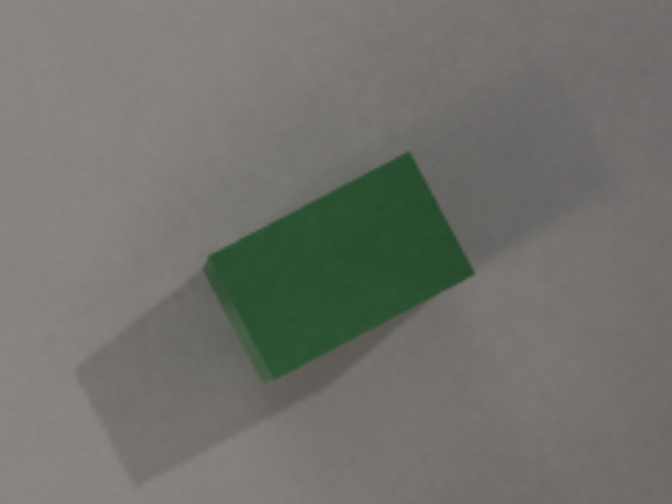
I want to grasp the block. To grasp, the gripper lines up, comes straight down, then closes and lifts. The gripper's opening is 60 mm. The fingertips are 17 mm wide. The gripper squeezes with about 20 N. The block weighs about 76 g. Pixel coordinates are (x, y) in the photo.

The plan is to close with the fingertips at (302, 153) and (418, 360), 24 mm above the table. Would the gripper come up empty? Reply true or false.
false
